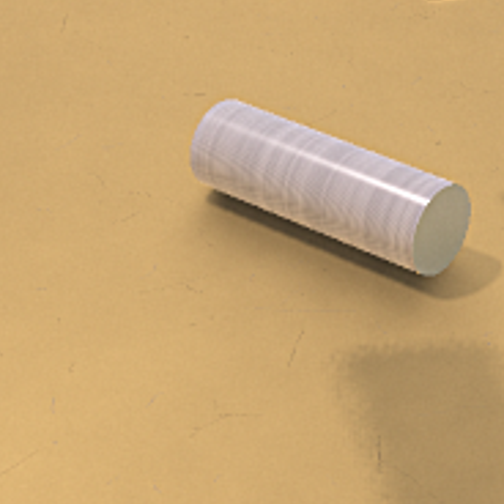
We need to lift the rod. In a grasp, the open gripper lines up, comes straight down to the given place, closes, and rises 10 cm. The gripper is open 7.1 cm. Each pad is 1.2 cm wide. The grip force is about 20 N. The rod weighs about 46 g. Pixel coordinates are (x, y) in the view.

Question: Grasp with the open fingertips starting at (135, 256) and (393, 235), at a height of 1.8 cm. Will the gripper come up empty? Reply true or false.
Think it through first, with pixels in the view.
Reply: Way in: a finger hits the rod at (412, 206).
Answer: true
